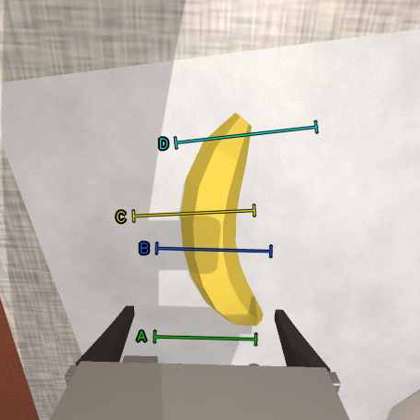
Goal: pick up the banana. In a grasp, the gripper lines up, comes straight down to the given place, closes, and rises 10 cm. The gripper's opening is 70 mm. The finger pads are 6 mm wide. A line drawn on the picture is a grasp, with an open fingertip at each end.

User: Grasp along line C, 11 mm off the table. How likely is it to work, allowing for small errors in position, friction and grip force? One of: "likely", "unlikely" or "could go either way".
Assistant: likely
